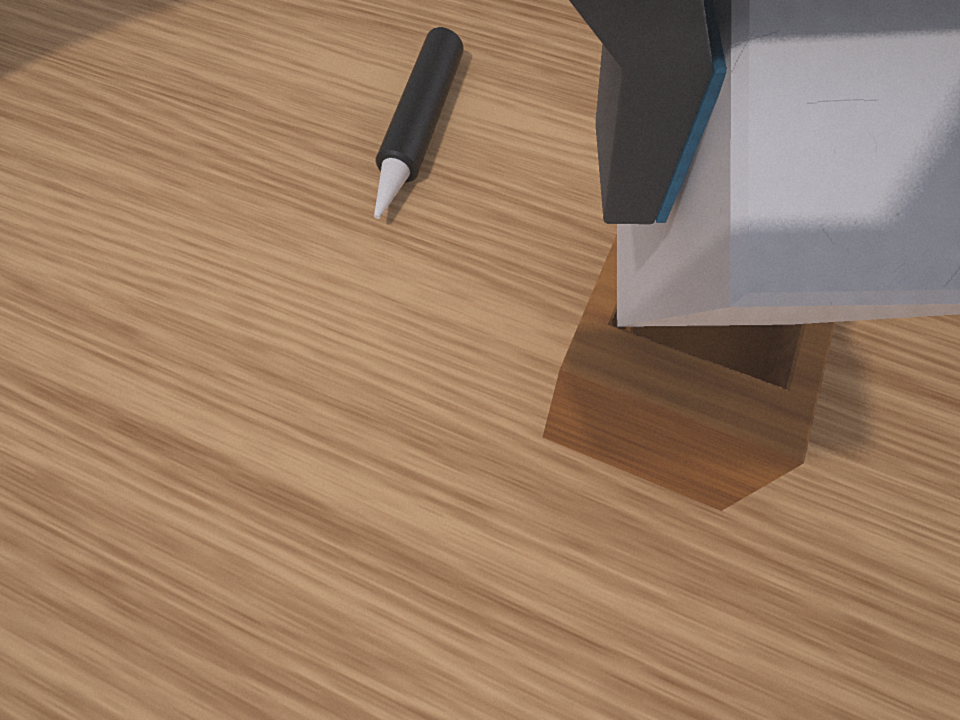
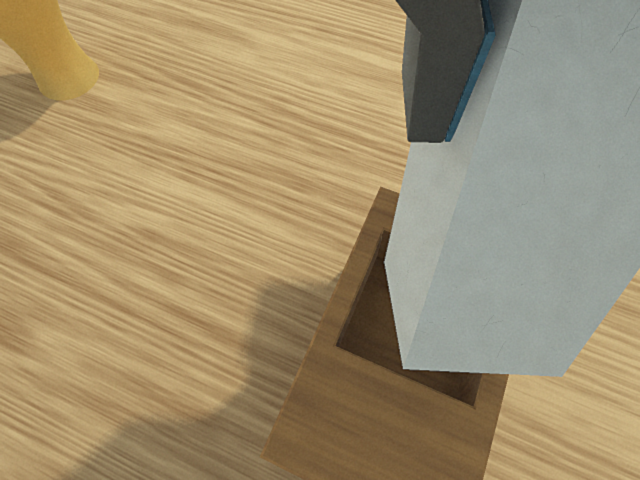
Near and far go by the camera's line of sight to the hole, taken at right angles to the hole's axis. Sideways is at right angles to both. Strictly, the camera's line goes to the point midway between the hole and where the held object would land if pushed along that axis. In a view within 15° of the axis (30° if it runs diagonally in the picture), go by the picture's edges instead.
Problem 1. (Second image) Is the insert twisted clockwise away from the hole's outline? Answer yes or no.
No
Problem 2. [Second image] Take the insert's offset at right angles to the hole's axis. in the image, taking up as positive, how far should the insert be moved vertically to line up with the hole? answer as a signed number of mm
+5 mm
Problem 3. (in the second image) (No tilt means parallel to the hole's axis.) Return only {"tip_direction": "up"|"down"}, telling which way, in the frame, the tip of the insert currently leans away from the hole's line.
{"tip_direction": "down"}
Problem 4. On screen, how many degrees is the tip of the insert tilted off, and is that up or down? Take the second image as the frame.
27°, down
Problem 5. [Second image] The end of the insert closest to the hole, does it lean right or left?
It leans left.
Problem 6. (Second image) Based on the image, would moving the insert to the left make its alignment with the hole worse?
No
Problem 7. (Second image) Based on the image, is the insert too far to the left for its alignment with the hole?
No
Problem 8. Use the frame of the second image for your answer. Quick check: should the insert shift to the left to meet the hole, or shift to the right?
It should shift to the left.
